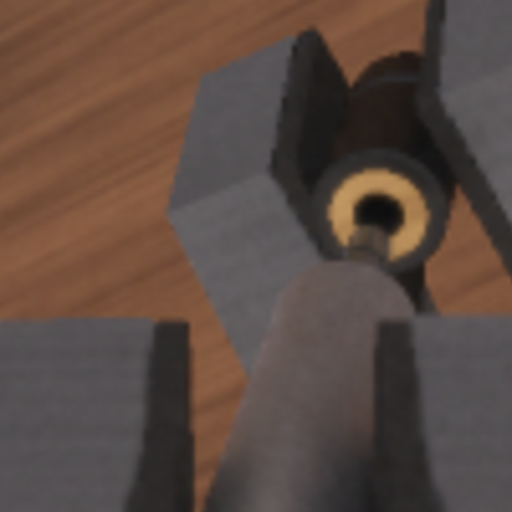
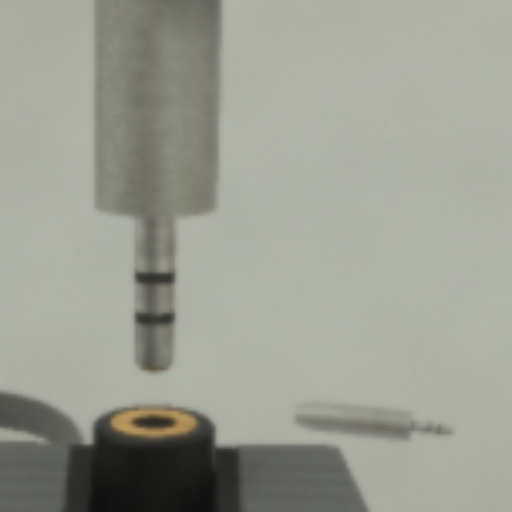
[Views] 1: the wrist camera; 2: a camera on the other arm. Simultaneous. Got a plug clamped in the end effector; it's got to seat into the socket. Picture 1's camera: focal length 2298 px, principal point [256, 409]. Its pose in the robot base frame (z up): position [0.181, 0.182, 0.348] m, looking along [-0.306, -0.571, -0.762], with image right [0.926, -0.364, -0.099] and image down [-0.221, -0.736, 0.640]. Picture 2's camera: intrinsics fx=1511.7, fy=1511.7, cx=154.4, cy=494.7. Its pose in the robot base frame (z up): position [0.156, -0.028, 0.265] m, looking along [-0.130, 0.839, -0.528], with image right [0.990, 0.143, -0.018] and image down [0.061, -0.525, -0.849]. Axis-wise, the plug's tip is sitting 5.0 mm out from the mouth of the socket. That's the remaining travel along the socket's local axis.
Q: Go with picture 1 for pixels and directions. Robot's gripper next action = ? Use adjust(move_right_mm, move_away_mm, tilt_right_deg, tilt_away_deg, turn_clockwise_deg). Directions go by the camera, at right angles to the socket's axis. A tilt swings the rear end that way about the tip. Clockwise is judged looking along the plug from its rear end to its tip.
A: adjust(0.0, -0.1, 0, 0, 0)
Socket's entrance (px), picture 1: [378, 215]
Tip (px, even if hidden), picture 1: [370, 243]
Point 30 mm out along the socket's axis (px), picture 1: [323, 398]
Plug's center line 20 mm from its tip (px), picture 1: [333, 365]
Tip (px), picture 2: [154, 367]
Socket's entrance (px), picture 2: [154, 422]
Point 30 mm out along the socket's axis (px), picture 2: [158, 71]
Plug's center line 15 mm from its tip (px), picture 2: [156, 194]
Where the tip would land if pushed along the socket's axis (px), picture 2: [153, 422]
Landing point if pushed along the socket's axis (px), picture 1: [378, 216]
